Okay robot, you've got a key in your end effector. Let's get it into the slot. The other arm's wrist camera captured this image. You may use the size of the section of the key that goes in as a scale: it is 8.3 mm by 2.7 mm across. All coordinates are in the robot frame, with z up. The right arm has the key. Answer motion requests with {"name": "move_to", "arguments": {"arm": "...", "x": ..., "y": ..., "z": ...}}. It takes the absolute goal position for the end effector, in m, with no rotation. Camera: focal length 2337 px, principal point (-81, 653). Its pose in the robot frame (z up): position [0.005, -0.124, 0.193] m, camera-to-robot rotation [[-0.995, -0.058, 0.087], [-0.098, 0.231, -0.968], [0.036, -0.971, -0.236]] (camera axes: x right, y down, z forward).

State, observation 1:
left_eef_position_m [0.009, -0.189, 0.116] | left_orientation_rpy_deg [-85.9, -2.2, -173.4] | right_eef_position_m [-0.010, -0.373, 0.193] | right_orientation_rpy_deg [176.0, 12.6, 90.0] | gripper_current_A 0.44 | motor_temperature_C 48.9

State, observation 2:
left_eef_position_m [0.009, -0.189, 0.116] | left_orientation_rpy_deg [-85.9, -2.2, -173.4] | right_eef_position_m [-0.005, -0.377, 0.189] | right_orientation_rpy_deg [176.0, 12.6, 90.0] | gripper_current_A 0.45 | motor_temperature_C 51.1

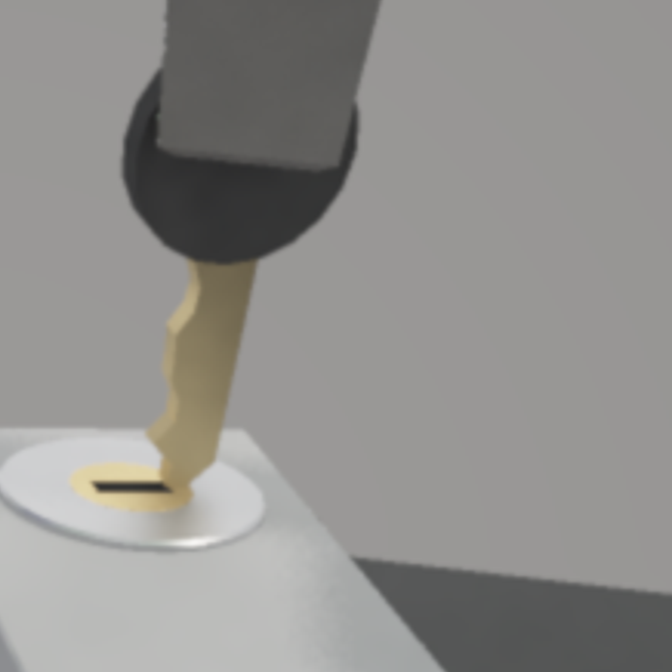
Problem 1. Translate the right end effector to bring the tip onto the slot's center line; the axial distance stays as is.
{"name": "move_to", "arguments": {"arm": "right", "x": 0.000, "y": -0.375, "z": 0.189}}
